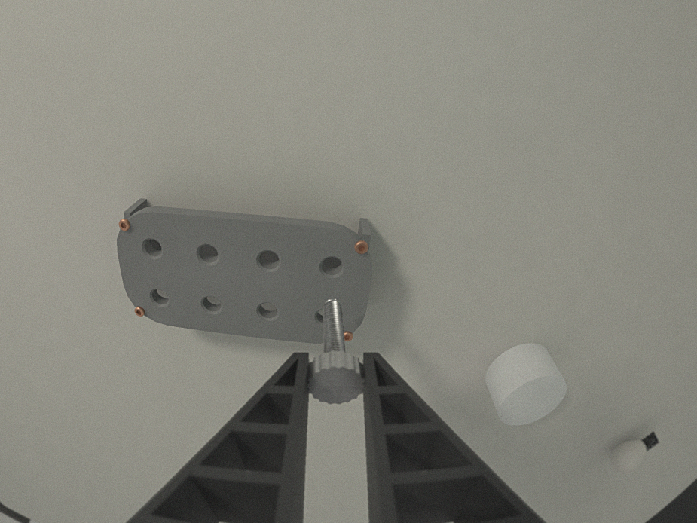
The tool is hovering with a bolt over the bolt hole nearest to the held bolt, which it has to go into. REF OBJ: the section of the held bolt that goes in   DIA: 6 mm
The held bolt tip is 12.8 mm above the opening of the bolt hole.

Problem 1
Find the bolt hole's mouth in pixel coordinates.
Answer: [332, 267]
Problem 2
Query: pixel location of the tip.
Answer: [332, 306]
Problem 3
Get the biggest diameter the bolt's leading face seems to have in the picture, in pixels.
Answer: 18 px
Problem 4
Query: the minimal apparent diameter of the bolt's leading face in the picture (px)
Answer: 15 px
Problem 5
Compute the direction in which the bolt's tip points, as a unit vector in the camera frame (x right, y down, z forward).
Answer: [-0.04, -0.45, 0.89]
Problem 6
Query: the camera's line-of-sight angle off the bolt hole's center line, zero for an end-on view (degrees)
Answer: 30°
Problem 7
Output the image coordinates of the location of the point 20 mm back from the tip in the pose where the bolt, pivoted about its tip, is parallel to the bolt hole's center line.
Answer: [331, 348]
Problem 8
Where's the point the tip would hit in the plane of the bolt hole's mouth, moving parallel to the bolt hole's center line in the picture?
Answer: [332, 284]
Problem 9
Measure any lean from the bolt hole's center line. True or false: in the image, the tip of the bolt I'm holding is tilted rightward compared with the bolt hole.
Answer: False
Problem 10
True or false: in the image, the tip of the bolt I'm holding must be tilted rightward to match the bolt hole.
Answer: True
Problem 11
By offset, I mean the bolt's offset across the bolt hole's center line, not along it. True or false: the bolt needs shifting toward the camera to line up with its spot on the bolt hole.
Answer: True
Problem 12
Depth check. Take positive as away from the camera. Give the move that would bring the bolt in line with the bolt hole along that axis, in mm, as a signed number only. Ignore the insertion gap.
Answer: -7
